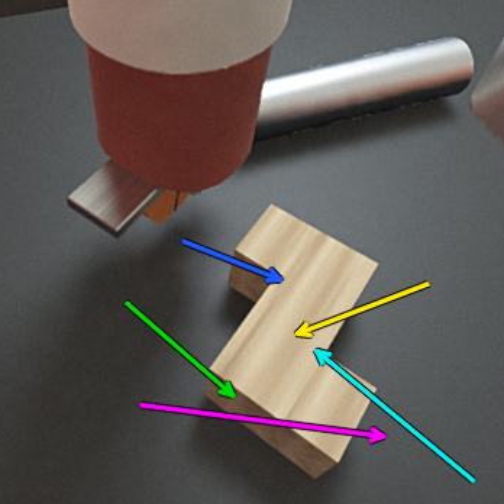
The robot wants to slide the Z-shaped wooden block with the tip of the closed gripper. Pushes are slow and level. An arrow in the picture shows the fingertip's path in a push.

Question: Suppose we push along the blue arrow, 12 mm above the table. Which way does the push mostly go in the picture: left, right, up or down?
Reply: right

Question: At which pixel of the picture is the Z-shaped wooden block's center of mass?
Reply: (291, 328)

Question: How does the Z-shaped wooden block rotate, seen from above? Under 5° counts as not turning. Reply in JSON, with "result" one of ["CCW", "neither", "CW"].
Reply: {"result": "CW"}
